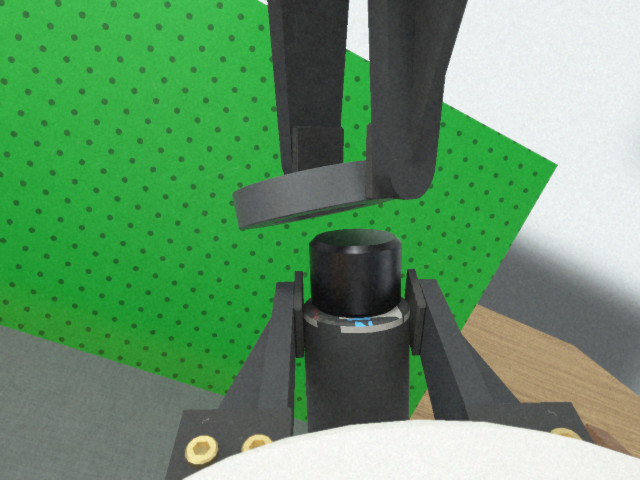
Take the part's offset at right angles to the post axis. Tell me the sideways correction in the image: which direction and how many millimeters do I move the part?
Right, 7.8 mm
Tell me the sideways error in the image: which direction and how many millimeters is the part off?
Left, 7.8 mm
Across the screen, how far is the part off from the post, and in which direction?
7.8 mm to the left
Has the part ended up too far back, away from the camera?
Yes
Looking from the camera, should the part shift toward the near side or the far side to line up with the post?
Near side
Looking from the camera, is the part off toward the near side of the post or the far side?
Far side
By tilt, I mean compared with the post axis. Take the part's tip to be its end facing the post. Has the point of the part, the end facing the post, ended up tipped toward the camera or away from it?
Toward the camera
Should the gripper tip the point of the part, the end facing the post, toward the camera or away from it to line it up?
Away from it
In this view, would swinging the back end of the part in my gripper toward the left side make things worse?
Yes
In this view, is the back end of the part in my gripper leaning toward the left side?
Yes
